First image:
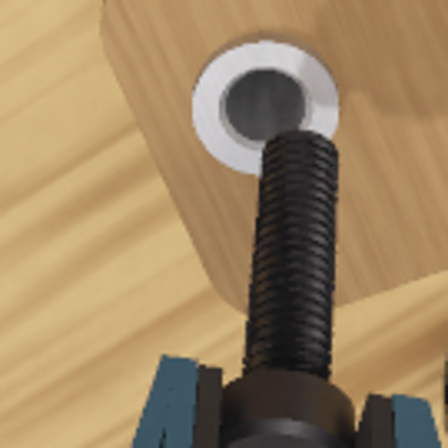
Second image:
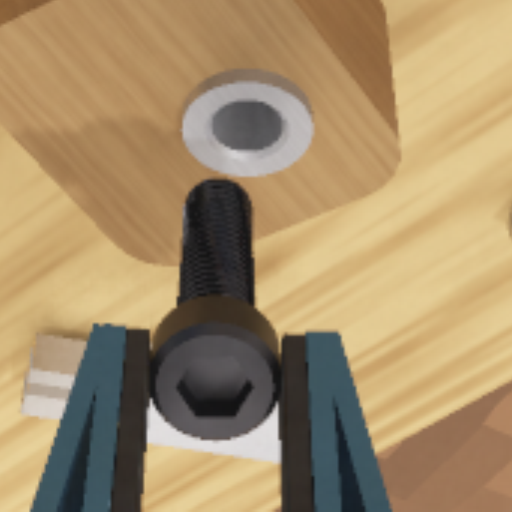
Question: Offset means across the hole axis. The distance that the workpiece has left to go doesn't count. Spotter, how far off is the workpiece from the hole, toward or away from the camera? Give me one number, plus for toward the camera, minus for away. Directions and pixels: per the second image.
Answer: -1 mm

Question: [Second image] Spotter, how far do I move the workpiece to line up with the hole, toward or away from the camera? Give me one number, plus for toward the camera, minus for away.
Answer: +1 mm

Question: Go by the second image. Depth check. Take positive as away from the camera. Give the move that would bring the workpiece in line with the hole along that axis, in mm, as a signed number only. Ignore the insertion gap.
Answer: -1

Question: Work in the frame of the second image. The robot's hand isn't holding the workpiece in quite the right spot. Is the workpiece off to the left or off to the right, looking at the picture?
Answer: It's off to the left.

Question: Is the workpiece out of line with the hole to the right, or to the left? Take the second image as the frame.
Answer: left

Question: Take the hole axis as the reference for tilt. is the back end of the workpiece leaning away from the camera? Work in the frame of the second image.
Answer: no

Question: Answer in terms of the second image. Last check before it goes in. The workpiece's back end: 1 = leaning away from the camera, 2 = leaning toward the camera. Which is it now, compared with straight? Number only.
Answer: 2

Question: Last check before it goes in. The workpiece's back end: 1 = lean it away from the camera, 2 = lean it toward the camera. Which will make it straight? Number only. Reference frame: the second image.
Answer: 1
